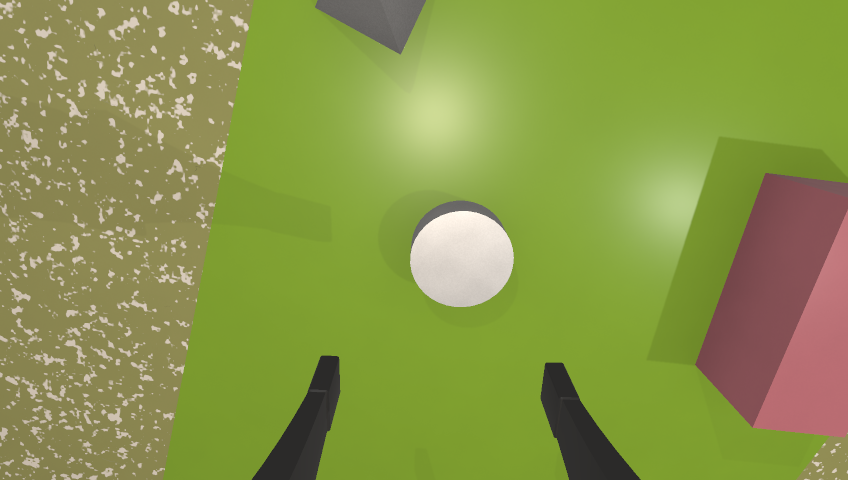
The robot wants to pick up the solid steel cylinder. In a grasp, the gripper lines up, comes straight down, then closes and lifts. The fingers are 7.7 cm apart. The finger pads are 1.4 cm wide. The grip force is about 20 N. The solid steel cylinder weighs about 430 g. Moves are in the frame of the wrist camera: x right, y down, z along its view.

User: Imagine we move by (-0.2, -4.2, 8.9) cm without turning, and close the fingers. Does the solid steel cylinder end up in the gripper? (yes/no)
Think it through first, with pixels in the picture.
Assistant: Open fingertips: (363, 255) and (499, 259)
Their height above the table: 1.2 cm
Way in: a finger hits the solid steel cylinder at (510, 273).
Answer: no

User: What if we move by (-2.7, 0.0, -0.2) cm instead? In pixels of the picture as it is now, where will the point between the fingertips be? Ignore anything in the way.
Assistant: (370, 379)

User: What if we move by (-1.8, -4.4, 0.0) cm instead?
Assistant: (393, 262)

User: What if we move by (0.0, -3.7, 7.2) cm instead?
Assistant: (436, 268)

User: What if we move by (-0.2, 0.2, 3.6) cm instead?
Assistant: (433, 358)

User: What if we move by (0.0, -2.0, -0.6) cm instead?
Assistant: (441, 327)

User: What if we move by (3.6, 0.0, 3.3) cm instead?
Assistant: (518, 356)

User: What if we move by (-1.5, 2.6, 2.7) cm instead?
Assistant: (404, 418)

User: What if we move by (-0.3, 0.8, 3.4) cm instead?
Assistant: (432, 373)
